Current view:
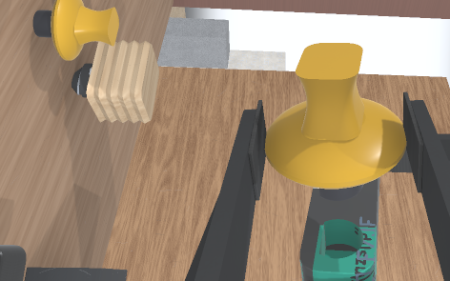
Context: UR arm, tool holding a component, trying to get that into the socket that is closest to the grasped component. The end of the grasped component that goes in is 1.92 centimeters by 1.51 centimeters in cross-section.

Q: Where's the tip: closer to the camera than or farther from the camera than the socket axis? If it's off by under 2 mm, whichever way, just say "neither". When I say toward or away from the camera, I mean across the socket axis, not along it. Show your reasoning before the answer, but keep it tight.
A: Tip at (337, 184), socket at (337, 238)
Gap along the axis ≈ 19.0 mm
Pushed straight in, it lands at (340, 222)
Its miss has a component of 15.4 px farther from the camera
Scale that way ≈ 1.91 px/mm
Offset = 15.4 / 1.91 = 8.1 mm
Answer: farther

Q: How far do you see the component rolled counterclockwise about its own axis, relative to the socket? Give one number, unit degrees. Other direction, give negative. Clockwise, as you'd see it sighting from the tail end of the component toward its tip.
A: -2

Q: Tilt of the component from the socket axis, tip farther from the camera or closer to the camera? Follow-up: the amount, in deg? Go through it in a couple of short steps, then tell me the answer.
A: Tip at (337, 184)
50 mm back along its center line: (330, 64)
If it were straight, that would be at (330, 64)
The difference has a component of 0.0 px closer to the camera
At about 1.4 px/mm, that's 0.0 / 1.4 = 0.0 mm
Its tail end leans asin(0.0 / 50) = 0° that way
Answer: 0°
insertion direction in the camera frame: [0.08, 0.87, 0.49]
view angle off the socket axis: 45°
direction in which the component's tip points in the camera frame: [0.08, 0.87, 0.49]
